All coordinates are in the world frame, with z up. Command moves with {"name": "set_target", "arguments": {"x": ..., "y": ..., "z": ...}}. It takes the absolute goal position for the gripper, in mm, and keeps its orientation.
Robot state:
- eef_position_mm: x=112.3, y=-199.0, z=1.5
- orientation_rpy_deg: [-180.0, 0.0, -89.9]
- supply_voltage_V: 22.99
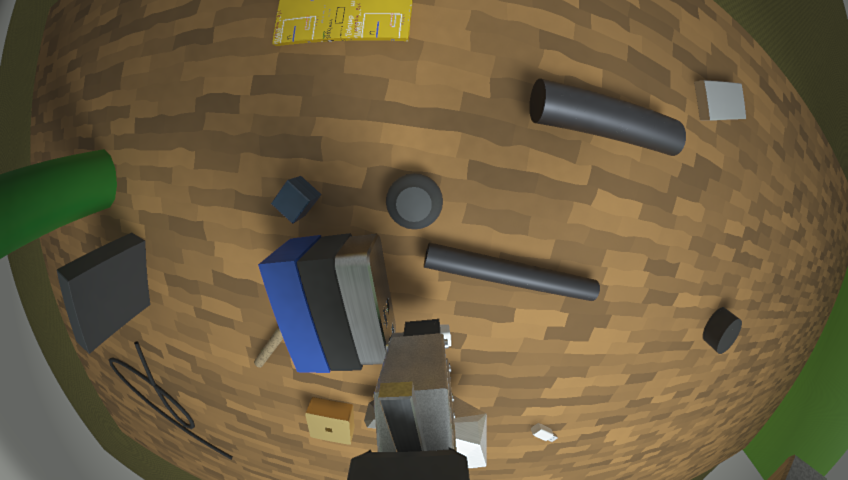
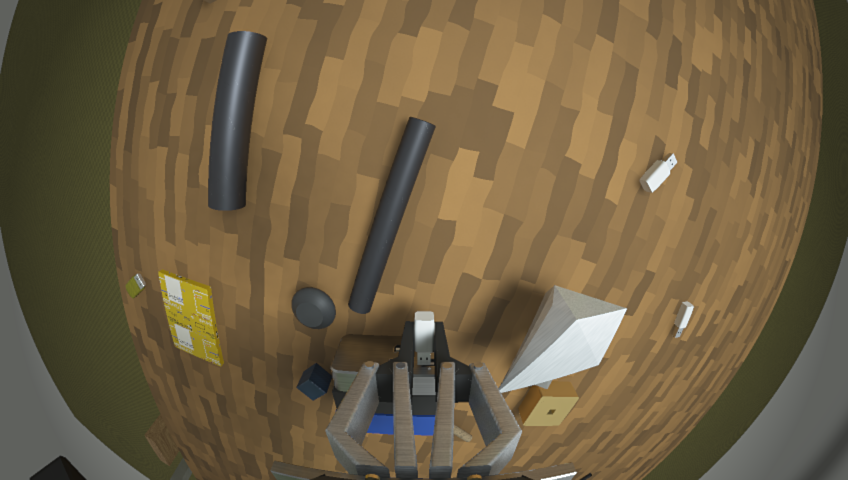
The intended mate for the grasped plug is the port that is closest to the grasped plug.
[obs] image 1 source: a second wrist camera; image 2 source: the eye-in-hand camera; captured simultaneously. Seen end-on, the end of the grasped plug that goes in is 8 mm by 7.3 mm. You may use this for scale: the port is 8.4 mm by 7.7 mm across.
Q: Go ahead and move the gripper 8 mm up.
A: {"name": "set_target", "arguments": {"x": 112.3, "y": -199.0, "z": 9.5}}
